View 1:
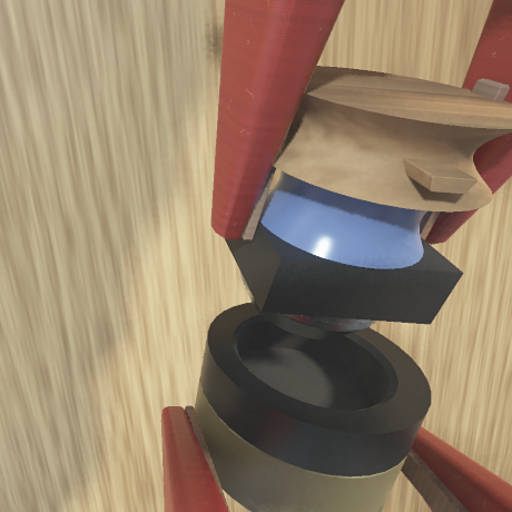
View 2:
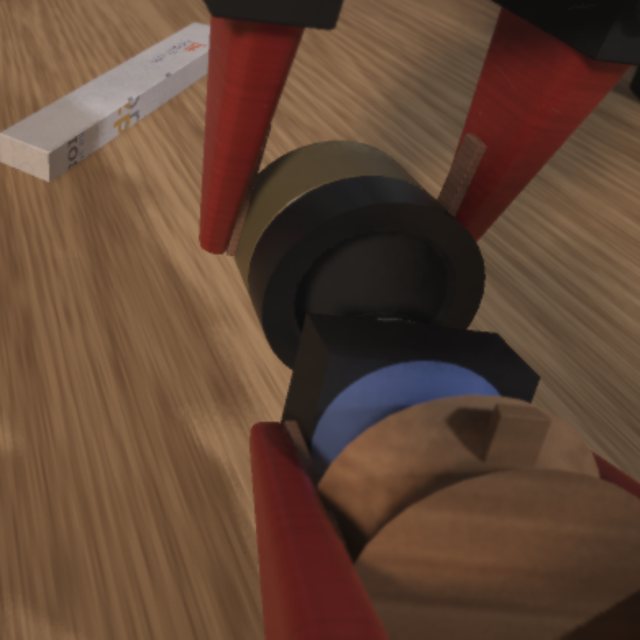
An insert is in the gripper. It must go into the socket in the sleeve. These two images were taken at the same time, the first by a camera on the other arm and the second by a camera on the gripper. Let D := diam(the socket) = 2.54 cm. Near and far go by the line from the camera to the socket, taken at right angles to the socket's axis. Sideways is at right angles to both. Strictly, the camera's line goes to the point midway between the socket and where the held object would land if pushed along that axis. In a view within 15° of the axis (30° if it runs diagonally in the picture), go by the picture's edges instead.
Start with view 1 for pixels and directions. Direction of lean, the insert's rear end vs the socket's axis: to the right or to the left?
right
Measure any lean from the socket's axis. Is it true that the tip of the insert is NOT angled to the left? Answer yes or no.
no
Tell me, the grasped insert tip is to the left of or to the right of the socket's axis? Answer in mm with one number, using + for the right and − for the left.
-4
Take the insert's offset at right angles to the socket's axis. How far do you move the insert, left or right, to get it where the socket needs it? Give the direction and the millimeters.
4 mm right
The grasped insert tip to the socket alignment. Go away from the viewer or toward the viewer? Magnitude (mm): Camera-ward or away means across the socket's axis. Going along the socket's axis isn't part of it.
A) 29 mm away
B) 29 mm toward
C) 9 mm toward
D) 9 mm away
C
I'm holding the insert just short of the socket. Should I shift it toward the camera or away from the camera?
I should shift it toward the camera.
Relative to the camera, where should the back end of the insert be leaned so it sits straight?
Away from the camera
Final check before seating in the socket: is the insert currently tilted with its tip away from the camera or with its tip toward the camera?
It is tilted with its tip 4° away from the camera.
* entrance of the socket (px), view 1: (310, 354)
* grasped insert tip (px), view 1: (298, 306)
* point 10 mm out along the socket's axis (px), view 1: (324, 308)
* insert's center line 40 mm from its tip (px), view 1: (386, 103)
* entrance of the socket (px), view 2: (373, 301)
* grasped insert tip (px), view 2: (361, 364)
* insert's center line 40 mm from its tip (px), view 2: (496, 588)
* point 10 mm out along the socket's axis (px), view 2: (400, 342)
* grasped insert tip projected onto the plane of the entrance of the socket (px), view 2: (351, 347)
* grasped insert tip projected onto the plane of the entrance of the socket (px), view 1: (293, 324)
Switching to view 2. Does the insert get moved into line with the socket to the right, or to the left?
right
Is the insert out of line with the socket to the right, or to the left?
left
